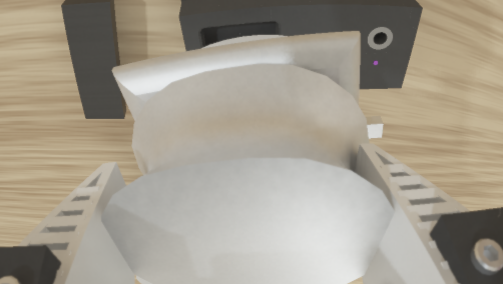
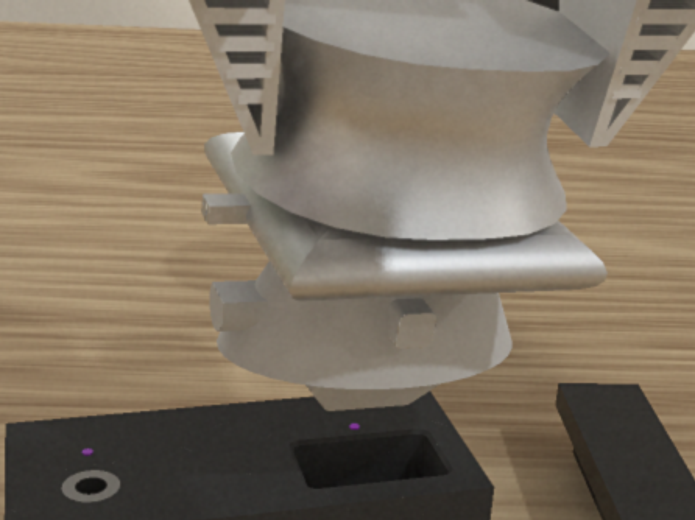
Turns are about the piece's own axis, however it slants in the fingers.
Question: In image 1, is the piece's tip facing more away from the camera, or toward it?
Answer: away
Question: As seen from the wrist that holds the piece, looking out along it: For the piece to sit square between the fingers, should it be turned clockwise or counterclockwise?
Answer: clockwise
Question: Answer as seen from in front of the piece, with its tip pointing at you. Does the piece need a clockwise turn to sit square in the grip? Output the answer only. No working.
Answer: no
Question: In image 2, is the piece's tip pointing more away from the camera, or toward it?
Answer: away
